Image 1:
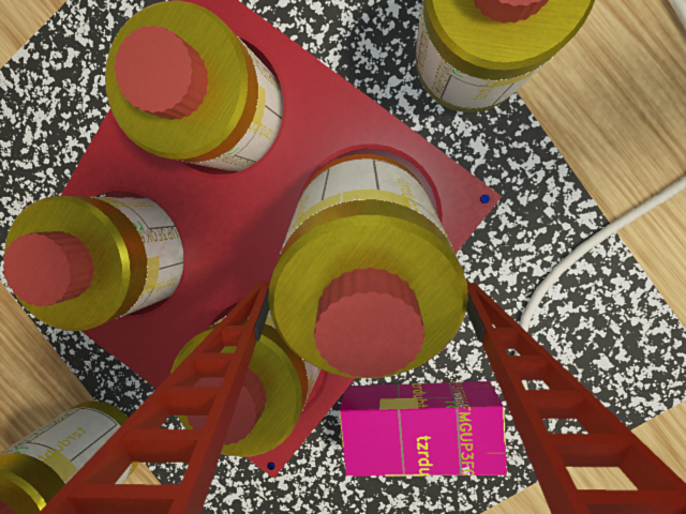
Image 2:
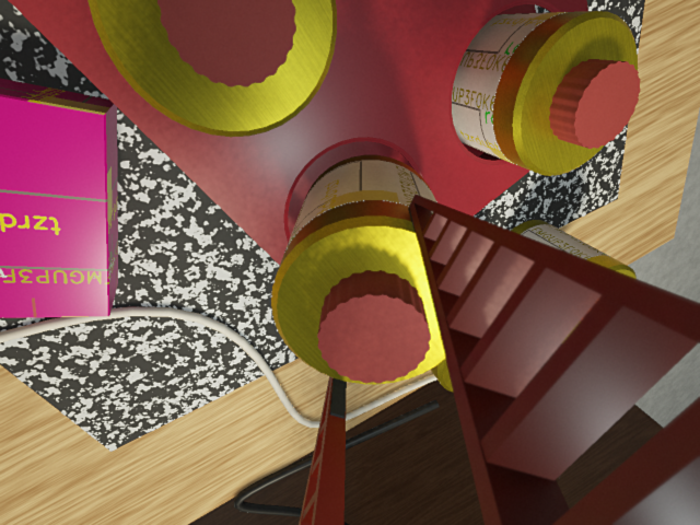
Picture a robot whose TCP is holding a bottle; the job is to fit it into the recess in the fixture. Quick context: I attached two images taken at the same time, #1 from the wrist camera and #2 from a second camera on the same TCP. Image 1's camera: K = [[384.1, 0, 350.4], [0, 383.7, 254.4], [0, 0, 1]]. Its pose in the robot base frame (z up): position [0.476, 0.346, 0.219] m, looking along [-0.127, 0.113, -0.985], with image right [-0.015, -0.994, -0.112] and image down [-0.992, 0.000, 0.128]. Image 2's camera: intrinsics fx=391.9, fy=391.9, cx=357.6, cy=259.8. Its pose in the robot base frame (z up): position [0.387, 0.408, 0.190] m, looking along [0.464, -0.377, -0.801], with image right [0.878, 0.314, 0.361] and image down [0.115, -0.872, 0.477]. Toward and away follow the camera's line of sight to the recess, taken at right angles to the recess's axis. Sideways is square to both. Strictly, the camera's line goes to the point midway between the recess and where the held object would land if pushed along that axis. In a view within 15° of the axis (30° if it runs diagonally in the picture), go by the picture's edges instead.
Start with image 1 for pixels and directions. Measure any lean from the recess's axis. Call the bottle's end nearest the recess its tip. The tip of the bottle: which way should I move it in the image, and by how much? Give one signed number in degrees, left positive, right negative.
-5°
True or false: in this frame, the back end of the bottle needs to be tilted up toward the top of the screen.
True
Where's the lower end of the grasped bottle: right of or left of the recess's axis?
left
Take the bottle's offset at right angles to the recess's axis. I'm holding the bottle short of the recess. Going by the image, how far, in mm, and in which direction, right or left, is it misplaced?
1.2 mm, left
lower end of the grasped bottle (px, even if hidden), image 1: [363, 218]
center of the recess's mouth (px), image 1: [367, 218]
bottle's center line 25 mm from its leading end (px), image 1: [364, 243]
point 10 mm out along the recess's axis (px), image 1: [366, 219]
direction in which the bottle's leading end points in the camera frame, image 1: [0.01, -0.48, 0.88]
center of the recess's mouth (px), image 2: [359, 214]
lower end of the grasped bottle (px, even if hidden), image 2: [369, 221]
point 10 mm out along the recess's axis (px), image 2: [367, 222]
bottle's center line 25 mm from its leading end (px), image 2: [370, 246]
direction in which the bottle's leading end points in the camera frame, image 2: [0.01, -0.48, 0.88]
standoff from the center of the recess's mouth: 10.5 mm
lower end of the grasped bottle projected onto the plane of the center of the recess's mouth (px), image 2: [360, 212]
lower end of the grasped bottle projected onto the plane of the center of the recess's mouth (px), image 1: [365, 217]
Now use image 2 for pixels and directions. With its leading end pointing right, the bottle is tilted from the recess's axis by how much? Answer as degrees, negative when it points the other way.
15
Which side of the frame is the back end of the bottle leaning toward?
Left
